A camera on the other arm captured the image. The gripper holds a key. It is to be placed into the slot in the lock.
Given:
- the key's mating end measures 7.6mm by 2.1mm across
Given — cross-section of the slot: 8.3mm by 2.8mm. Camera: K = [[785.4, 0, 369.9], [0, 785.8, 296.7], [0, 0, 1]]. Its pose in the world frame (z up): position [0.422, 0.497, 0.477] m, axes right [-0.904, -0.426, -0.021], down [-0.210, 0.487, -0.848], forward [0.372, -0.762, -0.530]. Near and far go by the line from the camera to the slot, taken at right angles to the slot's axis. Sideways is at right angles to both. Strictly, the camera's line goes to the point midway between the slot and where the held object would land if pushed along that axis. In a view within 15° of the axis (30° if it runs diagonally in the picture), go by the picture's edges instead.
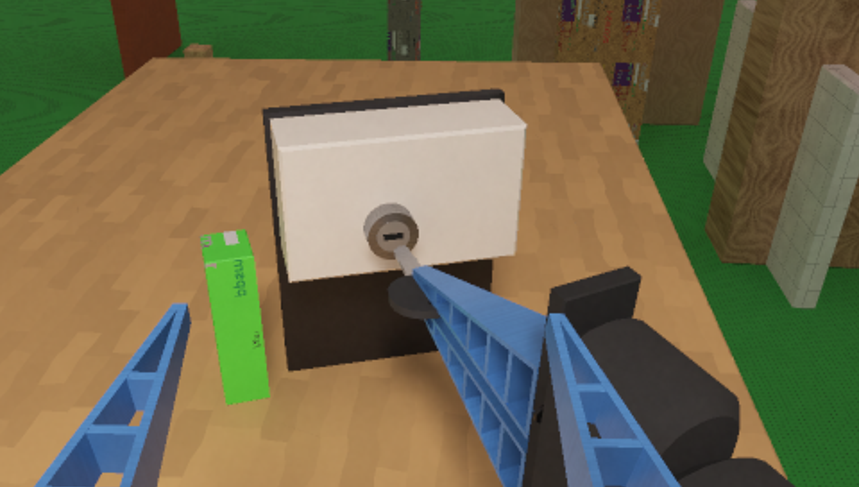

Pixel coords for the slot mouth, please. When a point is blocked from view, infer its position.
[393, 236]
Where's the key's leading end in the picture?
[401, 248]
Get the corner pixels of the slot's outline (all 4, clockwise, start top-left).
[383, 234], [403, 232], [403, 238], [383, 240]
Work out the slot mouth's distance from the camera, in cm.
31.5 cm
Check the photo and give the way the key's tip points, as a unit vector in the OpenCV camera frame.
[-0.20, -0.47, 0.86]
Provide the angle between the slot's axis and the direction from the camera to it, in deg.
30 deg
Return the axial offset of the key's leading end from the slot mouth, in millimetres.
9.5 mm
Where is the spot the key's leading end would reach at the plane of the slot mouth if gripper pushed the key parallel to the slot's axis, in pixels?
[396, 237]
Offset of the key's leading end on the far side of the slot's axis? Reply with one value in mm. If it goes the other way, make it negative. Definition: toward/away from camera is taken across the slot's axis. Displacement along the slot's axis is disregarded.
0.8
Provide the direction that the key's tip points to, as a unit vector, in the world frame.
[0.60, -0.80, -0.05]
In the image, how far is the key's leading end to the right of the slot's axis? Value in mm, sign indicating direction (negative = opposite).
0.9
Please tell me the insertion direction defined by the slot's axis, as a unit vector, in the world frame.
[0.60, -0.80, 0.00]
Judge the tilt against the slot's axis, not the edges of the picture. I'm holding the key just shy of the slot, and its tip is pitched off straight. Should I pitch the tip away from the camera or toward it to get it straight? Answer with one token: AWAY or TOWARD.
TOWARD
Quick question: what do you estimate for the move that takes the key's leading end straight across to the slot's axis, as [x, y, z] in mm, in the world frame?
[1.0, 0.7, 0.4]
